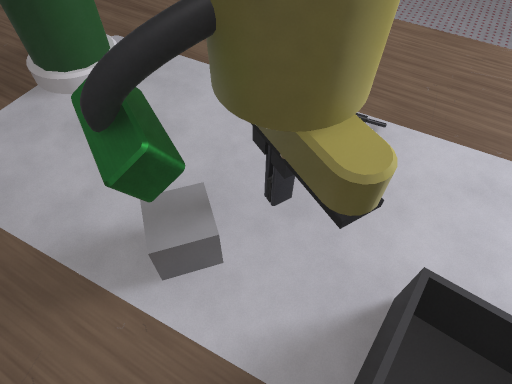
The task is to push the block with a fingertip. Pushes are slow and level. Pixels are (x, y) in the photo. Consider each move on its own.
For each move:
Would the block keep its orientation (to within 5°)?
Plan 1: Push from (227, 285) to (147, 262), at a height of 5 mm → No.
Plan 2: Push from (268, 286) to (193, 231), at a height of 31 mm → No.
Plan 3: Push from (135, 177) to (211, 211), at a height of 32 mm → No.
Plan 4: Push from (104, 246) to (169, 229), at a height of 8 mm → No.
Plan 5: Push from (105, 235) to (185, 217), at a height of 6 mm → No.
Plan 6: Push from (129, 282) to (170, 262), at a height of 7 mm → No.
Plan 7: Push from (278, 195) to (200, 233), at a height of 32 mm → No.
